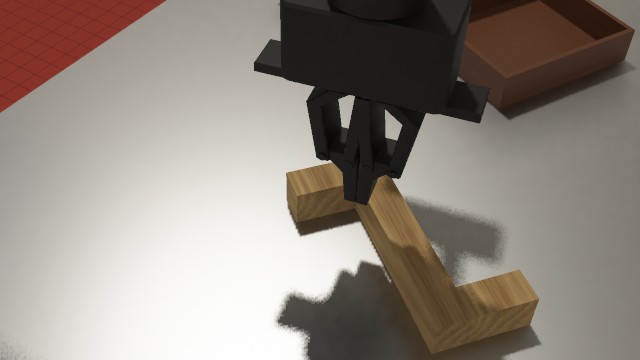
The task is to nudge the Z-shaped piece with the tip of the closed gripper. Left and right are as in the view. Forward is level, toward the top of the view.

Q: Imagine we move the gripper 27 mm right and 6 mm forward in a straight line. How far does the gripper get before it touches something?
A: All the way
